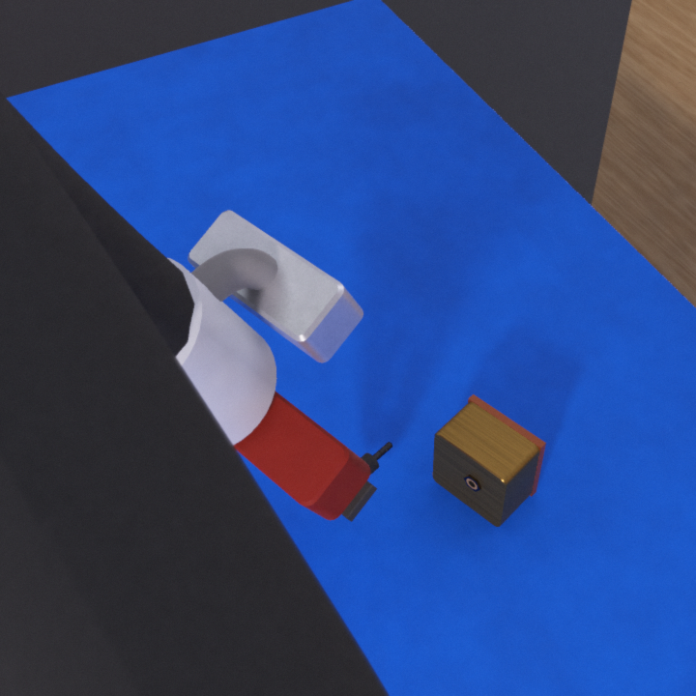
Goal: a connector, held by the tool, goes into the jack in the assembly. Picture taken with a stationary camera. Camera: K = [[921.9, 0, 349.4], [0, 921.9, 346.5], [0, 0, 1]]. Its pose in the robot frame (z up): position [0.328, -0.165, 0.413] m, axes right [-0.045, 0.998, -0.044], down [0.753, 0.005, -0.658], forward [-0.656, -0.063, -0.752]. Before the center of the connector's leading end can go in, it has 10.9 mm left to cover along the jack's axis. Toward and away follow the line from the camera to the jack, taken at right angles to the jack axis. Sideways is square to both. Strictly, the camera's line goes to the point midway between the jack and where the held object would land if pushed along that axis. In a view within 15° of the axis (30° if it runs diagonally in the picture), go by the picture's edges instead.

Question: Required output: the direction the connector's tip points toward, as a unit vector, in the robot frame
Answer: [-0.74, 0.67, 0.00]

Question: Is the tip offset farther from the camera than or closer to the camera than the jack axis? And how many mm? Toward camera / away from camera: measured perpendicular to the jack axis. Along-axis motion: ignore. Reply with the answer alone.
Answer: farther, 14.0 mm

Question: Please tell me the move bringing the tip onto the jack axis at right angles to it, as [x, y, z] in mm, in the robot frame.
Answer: [29.5, 33.5, -3.6]

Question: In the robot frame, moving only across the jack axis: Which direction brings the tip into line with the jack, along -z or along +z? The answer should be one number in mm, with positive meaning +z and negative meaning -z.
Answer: -3.6

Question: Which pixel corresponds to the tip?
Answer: (390, 443)

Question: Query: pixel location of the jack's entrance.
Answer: (471, 484)

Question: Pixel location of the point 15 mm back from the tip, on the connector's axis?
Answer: (370, 461)

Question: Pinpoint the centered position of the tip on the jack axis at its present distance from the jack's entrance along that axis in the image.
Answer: (457, 497)

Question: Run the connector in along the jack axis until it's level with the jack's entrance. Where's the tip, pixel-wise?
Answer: (405, 431)

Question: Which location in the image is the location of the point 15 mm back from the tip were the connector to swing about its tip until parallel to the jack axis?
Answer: (371, 461)

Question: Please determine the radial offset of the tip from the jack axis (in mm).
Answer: 44.8 mm
